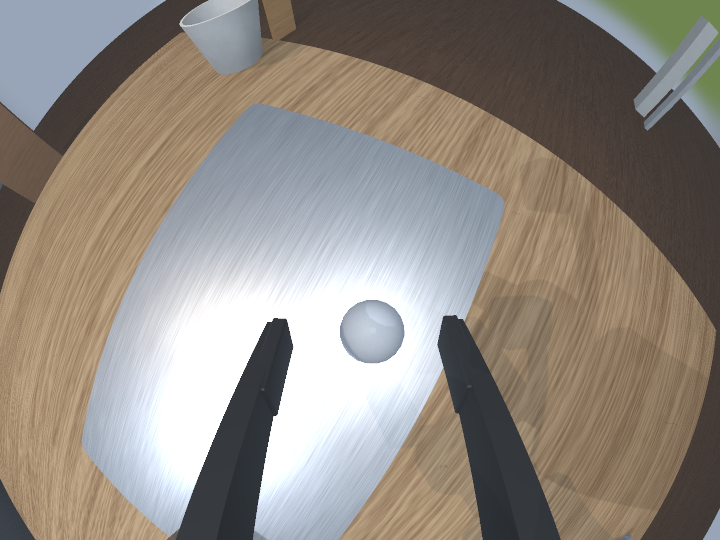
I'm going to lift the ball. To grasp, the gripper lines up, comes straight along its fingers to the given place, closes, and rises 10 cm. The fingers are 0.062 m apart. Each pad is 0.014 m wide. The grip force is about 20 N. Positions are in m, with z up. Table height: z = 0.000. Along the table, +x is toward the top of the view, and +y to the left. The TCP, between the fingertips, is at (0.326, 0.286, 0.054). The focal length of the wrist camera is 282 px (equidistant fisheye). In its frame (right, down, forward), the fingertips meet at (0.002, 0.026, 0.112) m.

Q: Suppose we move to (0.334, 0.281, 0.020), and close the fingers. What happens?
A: It's held firmly, and lifts cleanly.

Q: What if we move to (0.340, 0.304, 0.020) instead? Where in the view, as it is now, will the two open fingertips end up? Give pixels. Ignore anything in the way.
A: (277, 309) and (390, 308)

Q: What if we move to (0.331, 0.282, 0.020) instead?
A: (315, 326) and (430, 324)
